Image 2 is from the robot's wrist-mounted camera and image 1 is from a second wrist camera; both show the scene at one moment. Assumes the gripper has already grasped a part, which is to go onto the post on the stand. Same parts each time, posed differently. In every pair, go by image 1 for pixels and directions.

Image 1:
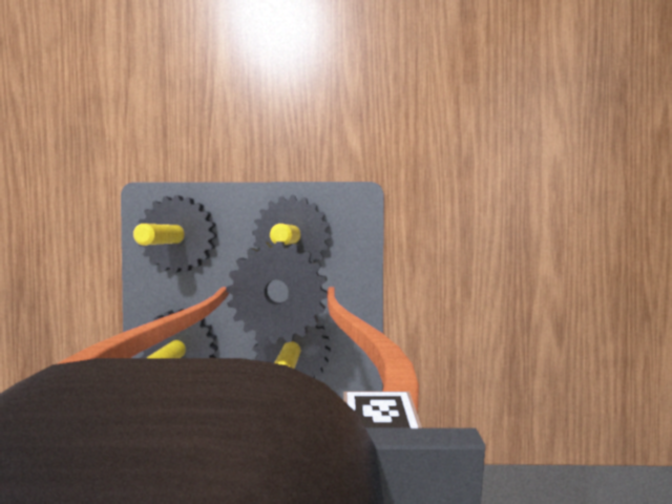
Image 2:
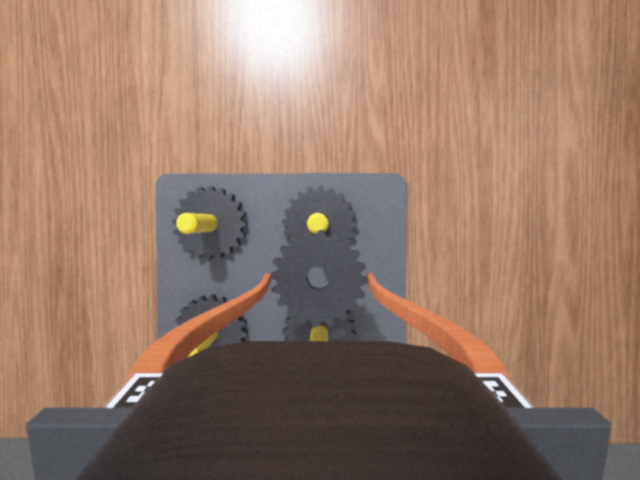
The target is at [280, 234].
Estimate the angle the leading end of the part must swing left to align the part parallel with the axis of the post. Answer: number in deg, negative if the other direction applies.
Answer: 2
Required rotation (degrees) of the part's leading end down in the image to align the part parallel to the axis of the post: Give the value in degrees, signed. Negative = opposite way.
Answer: -1
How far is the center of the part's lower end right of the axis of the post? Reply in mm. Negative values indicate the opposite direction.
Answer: 1.3
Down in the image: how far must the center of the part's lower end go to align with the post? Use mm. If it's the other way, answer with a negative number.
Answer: -30.7
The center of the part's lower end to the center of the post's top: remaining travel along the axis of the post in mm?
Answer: Unclear from this far: probably 0 to 17 mm. A closer look would settle it.

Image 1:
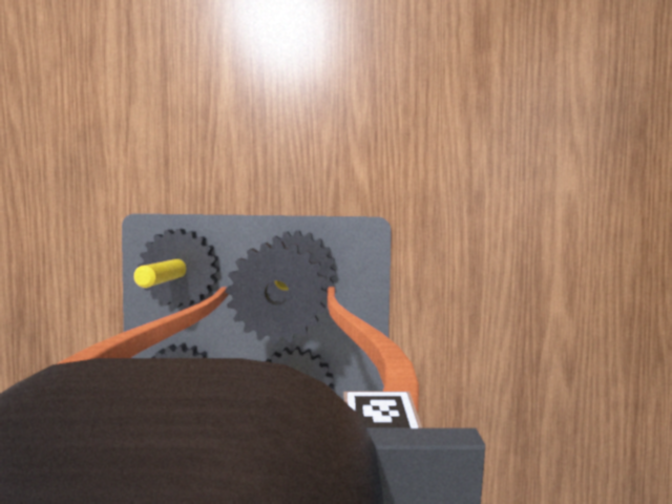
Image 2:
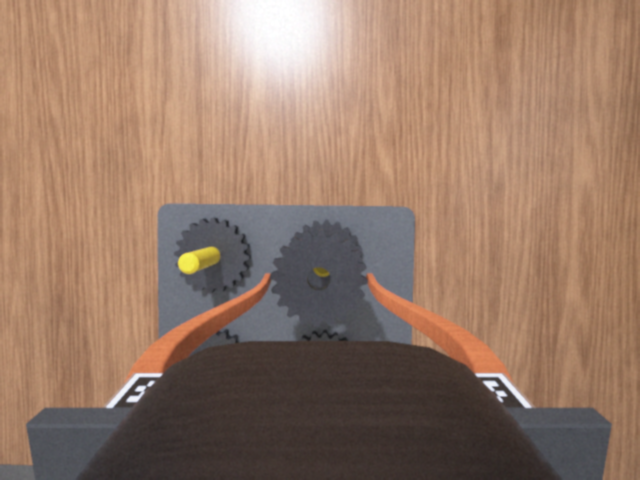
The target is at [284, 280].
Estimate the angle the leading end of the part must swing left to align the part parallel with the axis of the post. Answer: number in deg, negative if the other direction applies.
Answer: -2
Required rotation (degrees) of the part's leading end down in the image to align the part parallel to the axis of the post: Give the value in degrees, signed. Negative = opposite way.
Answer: 0
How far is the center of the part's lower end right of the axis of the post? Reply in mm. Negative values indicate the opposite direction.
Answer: -2.3
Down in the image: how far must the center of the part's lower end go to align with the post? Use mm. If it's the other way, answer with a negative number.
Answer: -5.0
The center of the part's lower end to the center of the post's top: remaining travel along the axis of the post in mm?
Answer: Unclear from this far: probably 0 to 10 mm. A closer look would settle it.
